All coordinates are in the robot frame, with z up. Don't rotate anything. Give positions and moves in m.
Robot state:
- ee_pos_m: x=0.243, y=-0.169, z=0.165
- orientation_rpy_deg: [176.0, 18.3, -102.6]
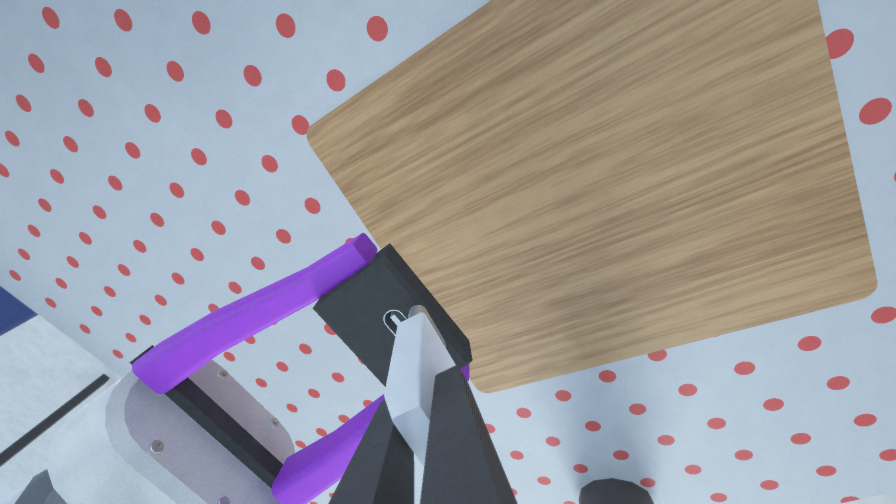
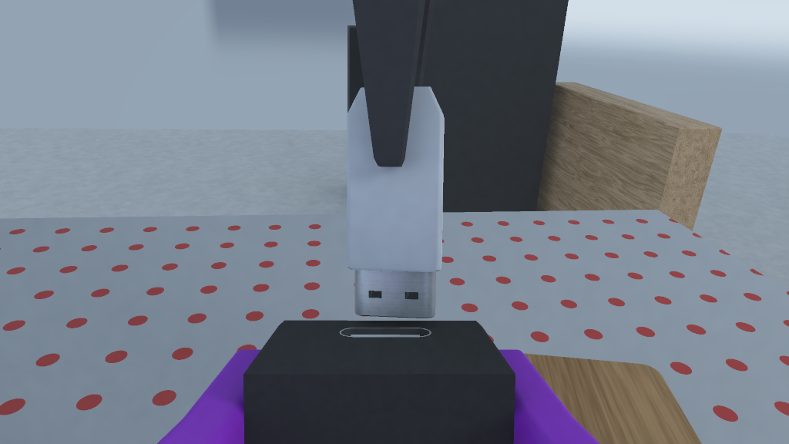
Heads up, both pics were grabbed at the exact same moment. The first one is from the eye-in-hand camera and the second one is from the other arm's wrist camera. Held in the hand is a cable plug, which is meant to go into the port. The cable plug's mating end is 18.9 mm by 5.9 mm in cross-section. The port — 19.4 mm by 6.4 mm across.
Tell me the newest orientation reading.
[176.0, 18.3, -102.6]
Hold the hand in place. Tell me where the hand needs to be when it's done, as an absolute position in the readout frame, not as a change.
x=0.243, y=-0.169, z=0.165
